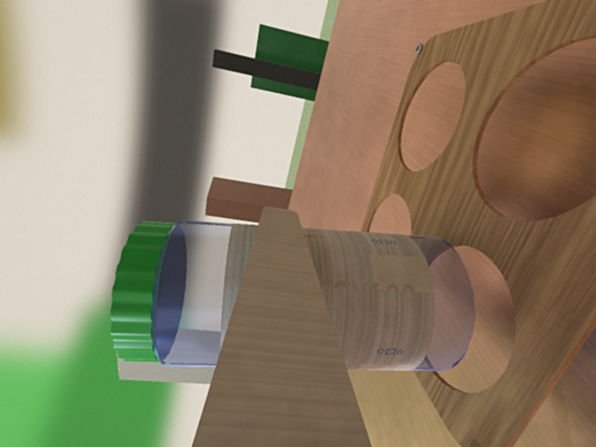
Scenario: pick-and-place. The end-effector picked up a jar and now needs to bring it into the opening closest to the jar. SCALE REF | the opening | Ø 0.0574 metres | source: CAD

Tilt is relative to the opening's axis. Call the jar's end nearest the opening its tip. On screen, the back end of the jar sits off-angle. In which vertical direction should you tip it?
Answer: Up
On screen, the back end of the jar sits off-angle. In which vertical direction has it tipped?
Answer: Down
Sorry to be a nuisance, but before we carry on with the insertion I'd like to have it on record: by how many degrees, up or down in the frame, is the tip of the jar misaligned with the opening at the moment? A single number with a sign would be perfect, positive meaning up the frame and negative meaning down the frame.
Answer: +4°
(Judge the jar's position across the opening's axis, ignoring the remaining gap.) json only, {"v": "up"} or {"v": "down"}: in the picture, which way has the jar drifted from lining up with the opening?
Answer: {"v": "up"}
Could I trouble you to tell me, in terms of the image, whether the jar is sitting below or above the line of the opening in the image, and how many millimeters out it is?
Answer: Above, 4.7 mm
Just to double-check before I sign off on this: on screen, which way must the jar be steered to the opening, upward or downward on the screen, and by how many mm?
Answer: Downward, 4.7 mm
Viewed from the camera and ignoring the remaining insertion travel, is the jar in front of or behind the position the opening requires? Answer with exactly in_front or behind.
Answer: behind
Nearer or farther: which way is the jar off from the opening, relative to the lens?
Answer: Farther
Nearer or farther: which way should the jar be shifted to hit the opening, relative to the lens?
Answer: Nearer
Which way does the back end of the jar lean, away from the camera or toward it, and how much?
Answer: Away from the camera, 5 degrees.
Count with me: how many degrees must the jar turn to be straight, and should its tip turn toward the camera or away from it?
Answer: 5 degrees, away from the camera.
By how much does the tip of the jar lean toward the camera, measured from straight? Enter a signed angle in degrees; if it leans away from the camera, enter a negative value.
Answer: 5°
